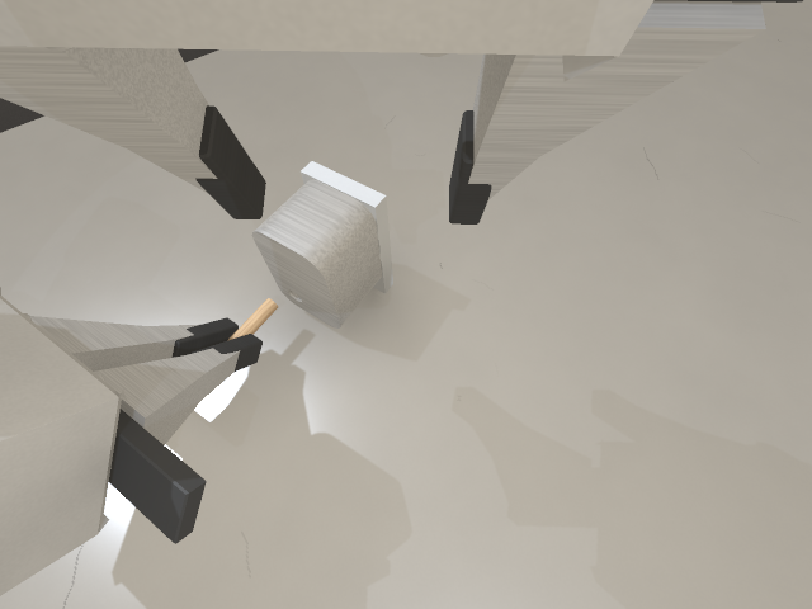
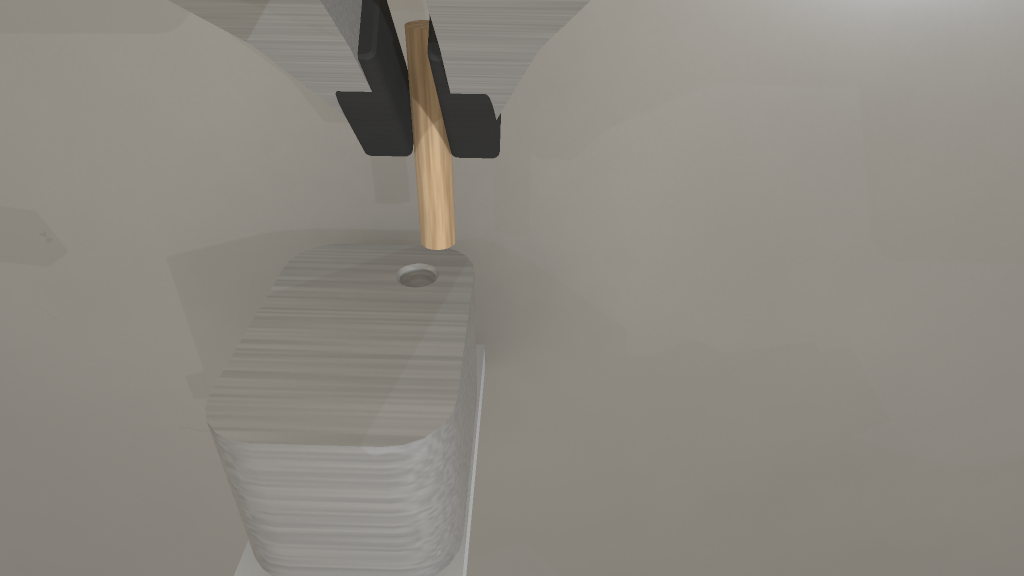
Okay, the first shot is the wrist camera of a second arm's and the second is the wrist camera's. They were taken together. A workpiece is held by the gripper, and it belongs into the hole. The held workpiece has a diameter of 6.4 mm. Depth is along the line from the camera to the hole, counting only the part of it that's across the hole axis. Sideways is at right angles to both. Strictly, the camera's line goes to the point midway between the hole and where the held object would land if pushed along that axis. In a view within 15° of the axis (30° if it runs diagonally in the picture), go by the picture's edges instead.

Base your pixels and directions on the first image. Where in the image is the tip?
(273, 302)

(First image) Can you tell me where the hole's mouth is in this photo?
(294, 296)

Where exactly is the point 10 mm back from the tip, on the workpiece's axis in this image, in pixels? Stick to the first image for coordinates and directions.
(258, 318)

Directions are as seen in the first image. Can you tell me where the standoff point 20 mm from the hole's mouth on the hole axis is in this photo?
(266, 327)

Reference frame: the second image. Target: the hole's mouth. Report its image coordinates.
(417, 275)

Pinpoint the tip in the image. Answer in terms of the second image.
(438, 241)

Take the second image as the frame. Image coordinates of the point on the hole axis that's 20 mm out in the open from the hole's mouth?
(409, 181)

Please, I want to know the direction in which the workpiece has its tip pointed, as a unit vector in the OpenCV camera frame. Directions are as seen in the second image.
[-0.01, 0.83, 0.56]

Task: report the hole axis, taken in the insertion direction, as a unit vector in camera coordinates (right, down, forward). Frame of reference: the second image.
[-0.01, 0.83, 0.56]

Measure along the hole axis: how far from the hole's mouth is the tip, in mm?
9 mm

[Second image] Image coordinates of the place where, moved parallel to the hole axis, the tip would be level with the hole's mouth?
(440, 281)

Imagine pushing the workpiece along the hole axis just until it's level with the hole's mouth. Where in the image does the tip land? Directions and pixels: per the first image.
(286, 288)

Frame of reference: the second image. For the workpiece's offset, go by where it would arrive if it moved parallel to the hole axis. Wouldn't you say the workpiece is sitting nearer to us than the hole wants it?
Yes

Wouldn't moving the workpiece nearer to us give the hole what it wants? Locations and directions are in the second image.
No
